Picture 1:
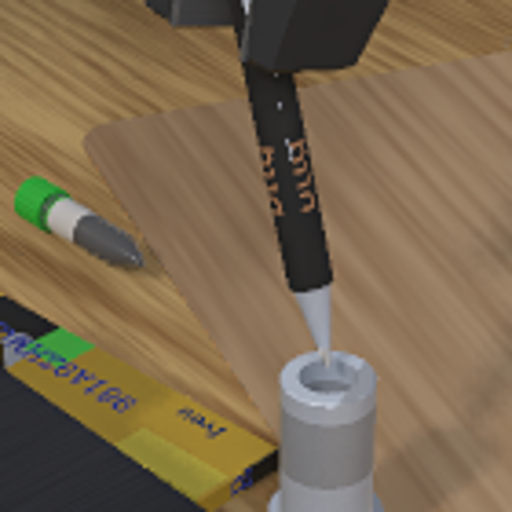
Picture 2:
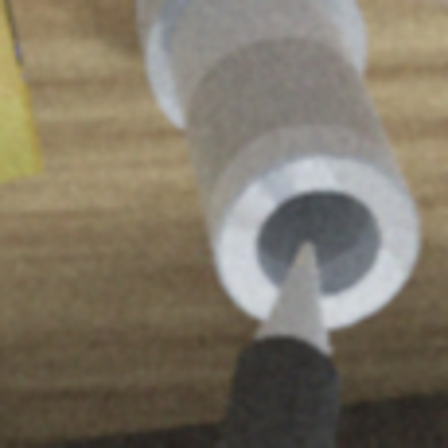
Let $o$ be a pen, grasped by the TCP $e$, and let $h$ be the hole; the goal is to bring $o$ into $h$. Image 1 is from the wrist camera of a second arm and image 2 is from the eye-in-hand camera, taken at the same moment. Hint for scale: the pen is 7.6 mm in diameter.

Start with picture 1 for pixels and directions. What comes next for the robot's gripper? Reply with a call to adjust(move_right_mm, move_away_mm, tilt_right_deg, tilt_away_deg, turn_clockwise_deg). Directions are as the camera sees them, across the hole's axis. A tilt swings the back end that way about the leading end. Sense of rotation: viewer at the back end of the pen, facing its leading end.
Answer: adjust(0.2, -1.2, 12, -12, 0)
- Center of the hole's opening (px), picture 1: (328, 376)
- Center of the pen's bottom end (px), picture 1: (327, 366)
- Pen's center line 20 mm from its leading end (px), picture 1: (304, 253)
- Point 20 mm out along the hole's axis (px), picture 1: (330, 272)
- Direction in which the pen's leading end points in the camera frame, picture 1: [0.19, 0.87, 0.46]
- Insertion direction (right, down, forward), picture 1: [-0.01, 0.76, 0.64]
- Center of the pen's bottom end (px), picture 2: (307, 247)
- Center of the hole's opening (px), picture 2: (318, 244)
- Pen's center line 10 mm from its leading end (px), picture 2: (294, 333)
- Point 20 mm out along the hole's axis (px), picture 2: (375, 423)
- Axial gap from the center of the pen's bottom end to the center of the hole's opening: 1.1 mm
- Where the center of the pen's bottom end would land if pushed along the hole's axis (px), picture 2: (305, 238)
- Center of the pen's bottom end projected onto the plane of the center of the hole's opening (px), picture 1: (327, 372)
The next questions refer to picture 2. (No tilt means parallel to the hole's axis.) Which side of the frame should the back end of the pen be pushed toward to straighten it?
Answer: Right
